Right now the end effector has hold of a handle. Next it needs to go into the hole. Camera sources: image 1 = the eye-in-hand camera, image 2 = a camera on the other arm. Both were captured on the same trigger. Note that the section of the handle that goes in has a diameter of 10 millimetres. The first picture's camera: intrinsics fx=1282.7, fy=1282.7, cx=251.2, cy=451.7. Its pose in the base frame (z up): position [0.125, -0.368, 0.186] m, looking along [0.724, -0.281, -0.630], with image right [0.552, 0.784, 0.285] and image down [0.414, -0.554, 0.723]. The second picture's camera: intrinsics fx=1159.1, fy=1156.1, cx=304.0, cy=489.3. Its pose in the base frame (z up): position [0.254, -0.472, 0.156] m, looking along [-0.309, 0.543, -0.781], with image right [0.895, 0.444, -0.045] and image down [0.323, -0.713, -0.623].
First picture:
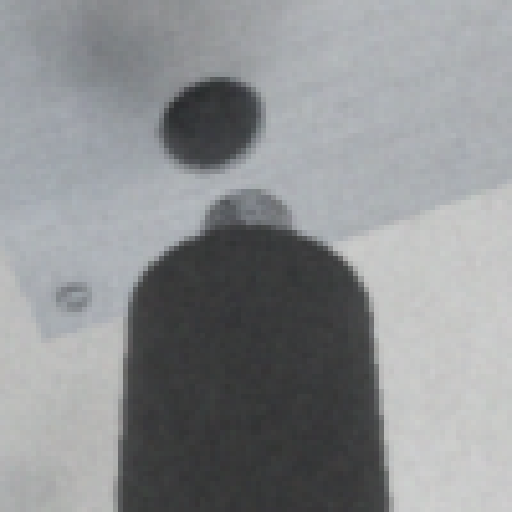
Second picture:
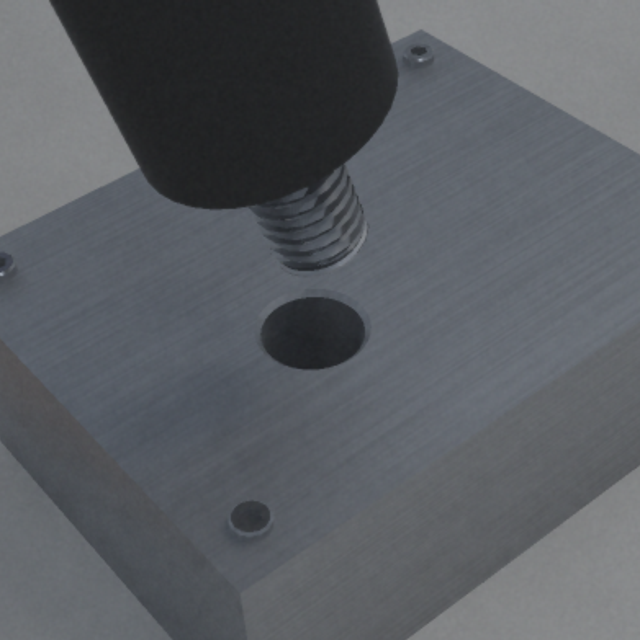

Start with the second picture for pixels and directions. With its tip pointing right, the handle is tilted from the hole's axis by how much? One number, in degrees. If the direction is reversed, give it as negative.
16
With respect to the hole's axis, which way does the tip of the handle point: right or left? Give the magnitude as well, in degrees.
16° right
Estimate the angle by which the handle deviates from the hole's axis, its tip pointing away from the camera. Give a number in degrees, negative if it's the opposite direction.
4
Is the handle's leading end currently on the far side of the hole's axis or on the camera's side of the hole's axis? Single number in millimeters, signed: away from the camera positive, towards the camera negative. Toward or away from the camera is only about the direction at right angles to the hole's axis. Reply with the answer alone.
-2.6
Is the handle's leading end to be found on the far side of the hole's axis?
No
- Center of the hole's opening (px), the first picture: [212, 128]
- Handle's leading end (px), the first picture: [247, 225]
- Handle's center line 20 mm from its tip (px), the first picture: [250, 350]
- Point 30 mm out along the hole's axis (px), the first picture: [295, 304]
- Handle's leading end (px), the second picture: [321, 241]
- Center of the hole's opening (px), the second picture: [312, 328]
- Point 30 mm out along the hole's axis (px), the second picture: [299, 78]
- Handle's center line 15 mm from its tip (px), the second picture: [269, 121]
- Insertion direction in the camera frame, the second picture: [0.05, 0.62, 0.78]
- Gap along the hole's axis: 13.9 mm
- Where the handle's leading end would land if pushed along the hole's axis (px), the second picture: [325, 344]
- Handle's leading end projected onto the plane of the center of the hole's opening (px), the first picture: [212, 150]
